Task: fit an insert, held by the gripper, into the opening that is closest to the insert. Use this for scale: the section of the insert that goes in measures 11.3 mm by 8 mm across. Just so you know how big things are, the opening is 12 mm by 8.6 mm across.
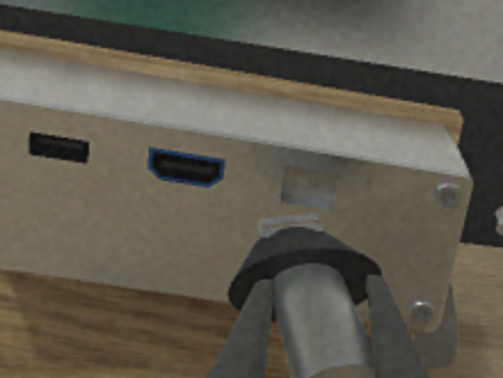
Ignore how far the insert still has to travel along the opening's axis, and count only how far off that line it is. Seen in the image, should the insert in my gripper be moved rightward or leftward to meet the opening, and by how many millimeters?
Rightward, 3.5 mm

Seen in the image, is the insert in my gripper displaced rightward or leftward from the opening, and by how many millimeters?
Leftward, 3.5 mm

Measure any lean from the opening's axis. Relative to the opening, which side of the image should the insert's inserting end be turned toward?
Right

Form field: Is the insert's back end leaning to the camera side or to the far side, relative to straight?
The back end leans 3° to the far side.

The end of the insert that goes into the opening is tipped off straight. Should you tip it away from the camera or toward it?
away

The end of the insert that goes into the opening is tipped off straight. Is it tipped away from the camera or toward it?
toward

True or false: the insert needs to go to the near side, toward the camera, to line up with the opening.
True

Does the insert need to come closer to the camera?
Yes.

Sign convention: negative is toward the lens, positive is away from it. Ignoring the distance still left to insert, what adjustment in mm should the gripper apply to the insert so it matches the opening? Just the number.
-2.6

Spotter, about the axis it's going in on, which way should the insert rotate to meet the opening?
Clockwise

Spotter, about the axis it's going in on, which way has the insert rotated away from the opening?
Counterclockwise
